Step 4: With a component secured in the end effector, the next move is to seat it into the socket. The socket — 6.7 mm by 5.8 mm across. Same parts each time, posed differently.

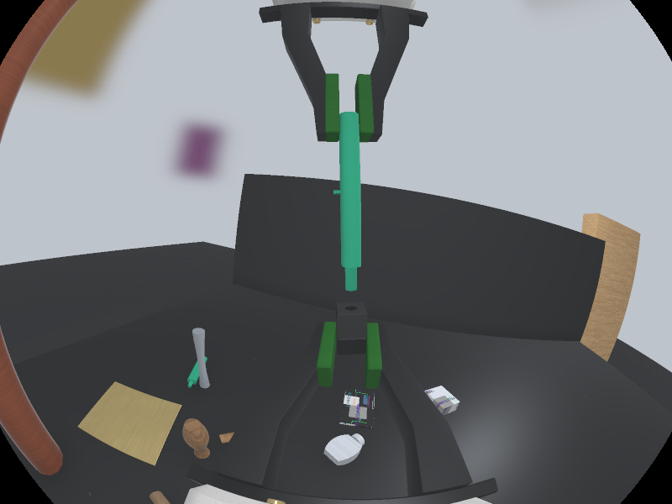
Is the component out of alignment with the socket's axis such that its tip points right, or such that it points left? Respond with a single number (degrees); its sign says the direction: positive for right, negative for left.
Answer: 0

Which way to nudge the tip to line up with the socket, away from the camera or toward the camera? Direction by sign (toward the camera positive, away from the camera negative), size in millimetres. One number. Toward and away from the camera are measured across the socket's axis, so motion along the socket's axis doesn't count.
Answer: -4.4

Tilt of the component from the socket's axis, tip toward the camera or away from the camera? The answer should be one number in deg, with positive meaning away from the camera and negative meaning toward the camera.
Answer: 0

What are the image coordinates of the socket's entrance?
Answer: [350, 307]

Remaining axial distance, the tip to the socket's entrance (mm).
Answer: 11.3 mm

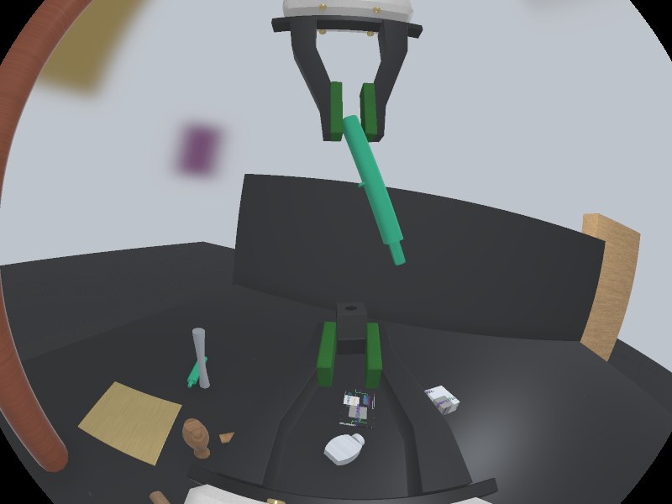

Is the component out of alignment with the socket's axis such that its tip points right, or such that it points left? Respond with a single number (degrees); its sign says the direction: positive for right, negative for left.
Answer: 19

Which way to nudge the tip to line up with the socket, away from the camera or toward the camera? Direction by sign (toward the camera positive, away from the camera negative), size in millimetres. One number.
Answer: 11.3

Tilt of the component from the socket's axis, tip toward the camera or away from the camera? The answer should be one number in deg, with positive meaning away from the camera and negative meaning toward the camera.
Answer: -2

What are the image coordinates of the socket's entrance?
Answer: [350, 307]

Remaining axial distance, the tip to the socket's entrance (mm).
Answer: 21.0 mm

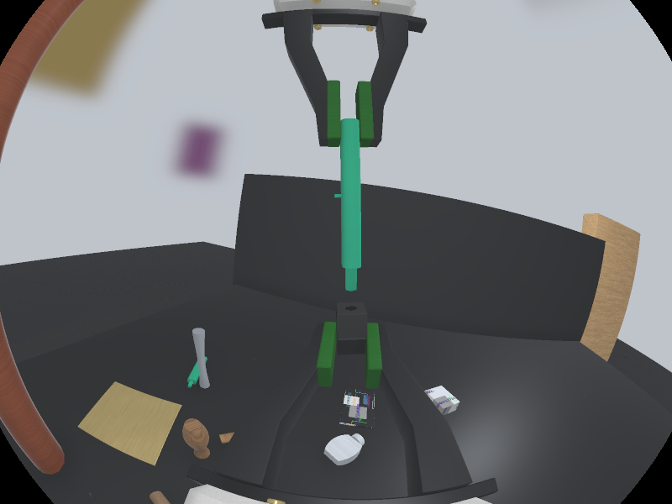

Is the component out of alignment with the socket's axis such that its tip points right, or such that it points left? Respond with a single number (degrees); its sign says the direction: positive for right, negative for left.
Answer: 0

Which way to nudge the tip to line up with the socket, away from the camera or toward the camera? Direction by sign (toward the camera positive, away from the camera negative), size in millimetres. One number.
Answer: 0.0

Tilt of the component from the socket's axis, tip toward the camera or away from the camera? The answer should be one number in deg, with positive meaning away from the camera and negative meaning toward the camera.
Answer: 0

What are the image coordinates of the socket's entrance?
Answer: [350, 307]

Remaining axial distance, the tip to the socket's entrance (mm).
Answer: 9.9 mm

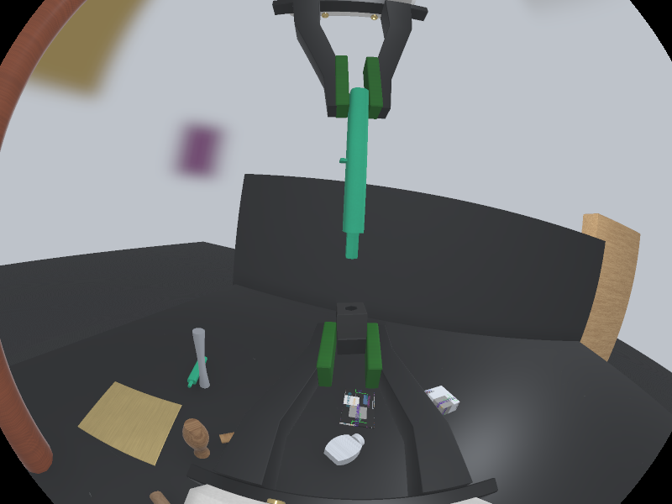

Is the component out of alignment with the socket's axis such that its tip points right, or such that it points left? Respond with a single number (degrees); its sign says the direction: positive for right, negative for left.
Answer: -3

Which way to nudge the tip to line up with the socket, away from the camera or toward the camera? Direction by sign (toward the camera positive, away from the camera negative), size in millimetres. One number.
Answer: -2.3

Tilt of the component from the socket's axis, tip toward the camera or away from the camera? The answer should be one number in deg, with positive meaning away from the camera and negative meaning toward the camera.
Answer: 0

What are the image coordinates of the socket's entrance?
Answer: [350, 307]

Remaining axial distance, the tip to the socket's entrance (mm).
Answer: 26.1 mm

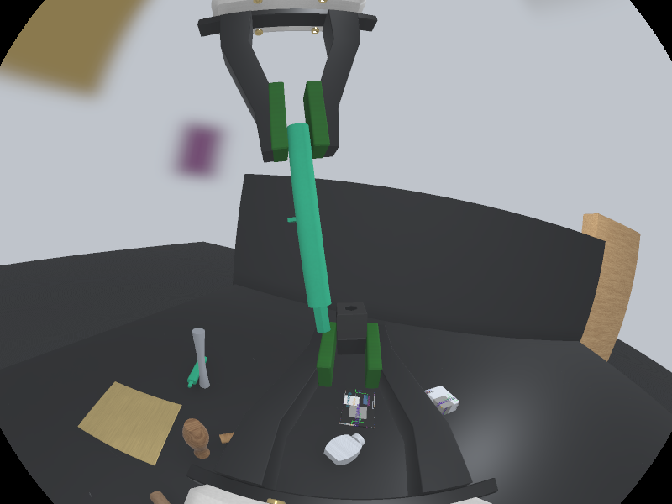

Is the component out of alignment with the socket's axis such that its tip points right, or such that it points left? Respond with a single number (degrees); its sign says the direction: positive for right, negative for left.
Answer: 7

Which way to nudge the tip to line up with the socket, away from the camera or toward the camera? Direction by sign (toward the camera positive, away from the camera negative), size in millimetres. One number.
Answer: -25.5

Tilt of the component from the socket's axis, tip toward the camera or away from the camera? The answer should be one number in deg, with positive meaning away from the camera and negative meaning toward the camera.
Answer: -5

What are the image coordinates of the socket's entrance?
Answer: [350, 307]

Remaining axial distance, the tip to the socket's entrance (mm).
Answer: 0.5 mm

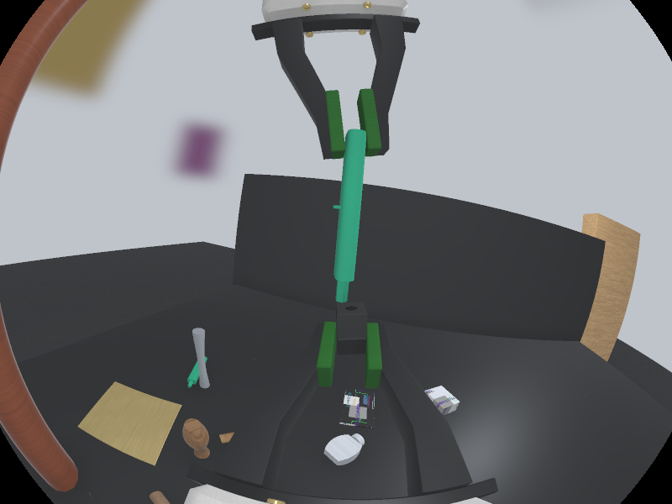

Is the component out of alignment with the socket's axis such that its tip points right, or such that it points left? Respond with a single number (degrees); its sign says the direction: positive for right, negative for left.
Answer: -6

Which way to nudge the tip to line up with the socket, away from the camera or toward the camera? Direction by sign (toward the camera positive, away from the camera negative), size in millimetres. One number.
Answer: -1.0

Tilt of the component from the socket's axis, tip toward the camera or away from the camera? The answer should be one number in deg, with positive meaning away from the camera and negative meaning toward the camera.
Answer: 0

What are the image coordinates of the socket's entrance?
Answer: [350, 307]

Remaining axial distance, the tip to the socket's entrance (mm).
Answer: 4.3 mm

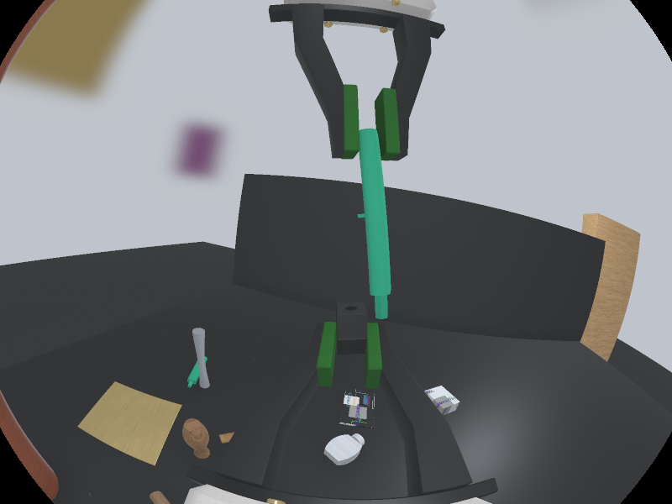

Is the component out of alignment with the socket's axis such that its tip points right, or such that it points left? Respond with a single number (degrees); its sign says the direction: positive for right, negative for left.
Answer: 4

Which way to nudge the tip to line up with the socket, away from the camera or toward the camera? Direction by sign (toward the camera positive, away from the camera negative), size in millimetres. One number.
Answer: -13.4

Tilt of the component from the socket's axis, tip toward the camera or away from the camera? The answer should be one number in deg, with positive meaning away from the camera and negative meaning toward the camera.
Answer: -4

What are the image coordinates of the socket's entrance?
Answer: [350, 307]

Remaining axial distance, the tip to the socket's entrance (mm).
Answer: 1.2 mm
